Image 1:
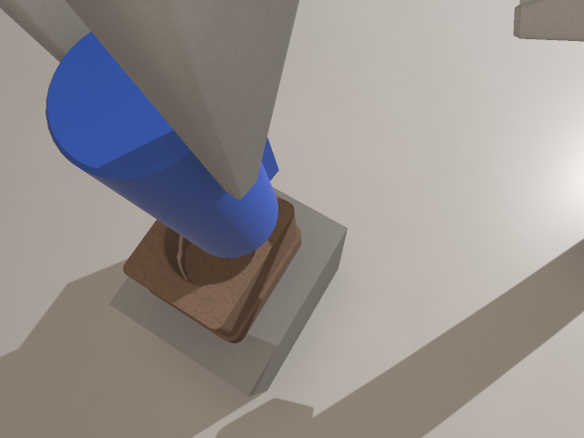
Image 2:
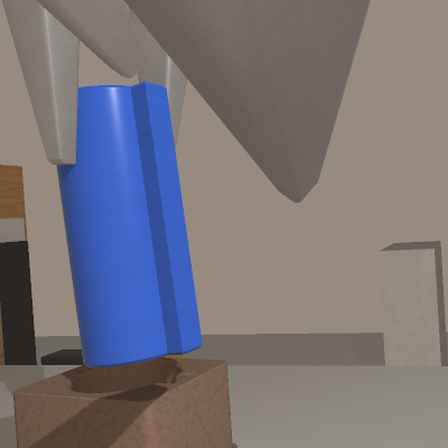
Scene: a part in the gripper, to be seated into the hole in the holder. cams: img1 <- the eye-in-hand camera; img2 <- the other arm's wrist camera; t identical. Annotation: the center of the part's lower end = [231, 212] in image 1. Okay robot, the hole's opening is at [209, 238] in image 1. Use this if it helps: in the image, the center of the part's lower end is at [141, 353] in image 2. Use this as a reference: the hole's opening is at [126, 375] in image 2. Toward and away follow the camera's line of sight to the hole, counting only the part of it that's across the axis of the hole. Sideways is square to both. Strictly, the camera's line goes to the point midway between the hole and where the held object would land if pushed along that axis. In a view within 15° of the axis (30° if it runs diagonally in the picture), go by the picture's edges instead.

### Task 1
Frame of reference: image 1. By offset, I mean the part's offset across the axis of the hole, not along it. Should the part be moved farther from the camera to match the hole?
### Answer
No
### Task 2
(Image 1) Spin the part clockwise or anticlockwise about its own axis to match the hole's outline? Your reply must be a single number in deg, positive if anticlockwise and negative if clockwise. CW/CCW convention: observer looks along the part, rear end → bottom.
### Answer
7
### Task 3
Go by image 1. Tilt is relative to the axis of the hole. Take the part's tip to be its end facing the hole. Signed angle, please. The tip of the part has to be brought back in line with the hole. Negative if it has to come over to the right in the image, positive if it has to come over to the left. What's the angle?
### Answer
5°
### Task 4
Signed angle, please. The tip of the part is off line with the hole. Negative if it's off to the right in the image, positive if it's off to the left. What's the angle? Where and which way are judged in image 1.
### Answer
-5°
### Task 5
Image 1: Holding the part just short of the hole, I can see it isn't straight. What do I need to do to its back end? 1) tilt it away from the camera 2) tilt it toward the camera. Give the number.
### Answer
1
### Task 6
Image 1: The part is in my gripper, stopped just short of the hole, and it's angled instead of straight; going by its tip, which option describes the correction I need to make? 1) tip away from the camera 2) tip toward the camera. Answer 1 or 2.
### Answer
2
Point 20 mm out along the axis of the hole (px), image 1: [199, 224]
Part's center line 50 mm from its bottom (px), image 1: [198, 172]
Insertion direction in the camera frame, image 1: [0.04, 0.33, 0.94]
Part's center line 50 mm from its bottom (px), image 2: [123, 229]
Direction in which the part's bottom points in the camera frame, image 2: [0.14, 0.99, -0.02]
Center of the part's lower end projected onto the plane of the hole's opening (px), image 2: [142, 380]
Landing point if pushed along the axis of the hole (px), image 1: [235, 220]
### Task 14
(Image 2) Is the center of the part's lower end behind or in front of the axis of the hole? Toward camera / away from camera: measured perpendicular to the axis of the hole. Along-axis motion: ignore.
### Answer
In front
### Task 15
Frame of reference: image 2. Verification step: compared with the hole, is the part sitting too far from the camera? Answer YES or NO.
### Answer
NO
